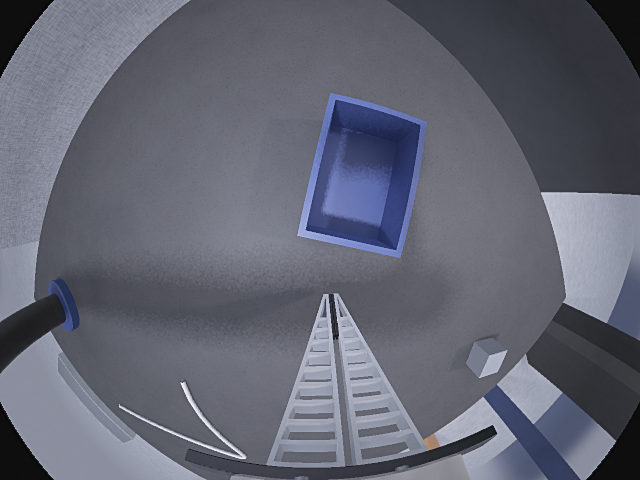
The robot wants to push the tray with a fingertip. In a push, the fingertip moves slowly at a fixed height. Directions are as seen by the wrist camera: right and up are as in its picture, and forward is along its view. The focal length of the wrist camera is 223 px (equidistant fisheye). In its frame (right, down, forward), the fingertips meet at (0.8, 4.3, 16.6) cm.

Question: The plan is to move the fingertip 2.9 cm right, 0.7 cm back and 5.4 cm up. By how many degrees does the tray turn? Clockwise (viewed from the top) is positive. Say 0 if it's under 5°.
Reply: -12

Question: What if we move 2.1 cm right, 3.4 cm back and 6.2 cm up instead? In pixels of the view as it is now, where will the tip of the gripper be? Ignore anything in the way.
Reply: (368, 209)

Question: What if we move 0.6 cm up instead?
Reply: (330, 289)
